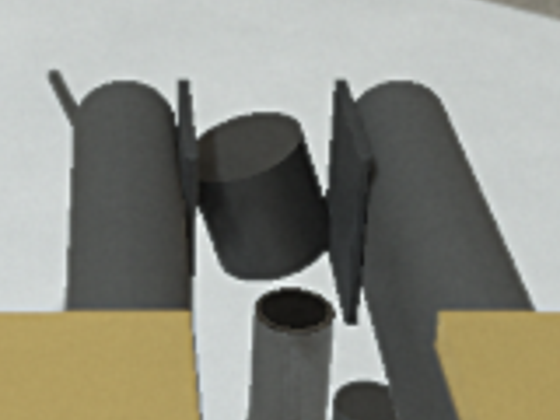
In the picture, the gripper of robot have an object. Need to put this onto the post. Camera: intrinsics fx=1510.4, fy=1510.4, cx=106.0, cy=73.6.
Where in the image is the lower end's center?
x=276, y=245

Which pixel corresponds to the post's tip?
x=294, y=309

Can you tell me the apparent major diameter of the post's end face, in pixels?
82

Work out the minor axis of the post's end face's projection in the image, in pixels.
46

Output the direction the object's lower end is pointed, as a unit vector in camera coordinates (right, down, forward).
[0.32, 0.85, 0.42]

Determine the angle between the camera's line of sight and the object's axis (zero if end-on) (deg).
57

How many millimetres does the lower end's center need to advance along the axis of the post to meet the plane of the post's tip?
12.2 mm

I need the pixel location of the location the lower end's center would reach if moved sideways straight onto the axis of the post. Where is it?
x=299, y=229

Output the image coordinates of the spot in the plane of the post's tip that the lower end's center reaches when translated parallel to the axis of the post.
x=272, y=326

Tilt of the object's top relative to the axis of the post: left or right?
Left

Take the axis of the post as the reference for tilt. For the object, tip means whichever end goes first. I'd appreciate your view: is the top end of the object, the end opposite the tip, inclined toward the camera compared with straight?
Yes

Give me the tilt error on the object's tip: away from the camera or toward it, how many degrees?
Away from the camera, 3°

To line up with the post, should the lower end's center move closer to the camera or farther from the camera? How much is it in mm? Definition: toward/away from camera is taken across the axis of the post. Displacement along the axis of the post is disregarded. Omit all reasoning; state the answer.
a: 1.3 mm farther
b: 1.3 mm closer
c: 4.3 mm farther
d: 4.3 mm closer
c

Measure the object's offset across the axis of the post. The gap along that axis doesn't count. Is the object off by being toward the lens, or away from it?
Toward the lens, 4.3 mm.
